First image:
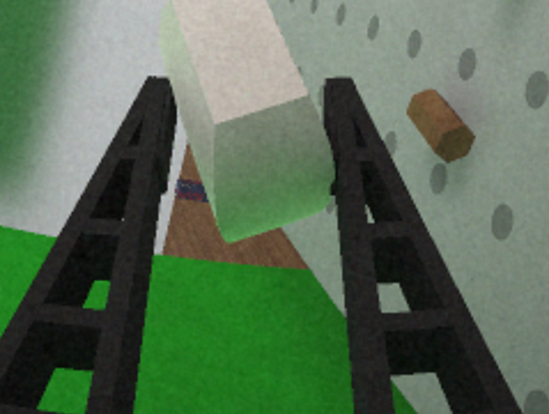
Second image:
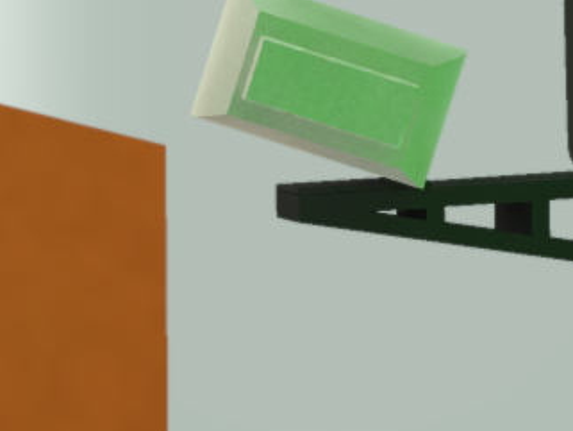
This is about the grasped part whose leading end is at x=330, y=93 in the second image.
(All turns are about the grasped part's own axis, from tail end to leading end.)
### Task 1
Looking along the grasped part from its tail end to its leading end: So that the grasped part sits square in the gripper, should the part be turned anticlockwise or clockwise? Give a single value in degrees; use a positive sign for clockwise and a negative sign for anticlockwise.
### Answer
20

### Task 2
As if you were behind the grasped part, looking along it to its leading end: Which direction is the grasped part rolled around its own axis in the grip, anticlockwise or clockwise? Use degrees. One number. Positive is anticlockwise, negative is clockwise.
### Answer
20

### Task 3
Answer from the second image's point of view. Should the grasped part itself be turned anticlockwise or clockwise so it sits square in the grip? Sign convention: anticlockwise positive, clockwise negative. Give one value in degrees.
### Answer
20

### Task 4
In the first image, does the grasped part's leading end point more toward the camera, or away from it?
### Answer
Away
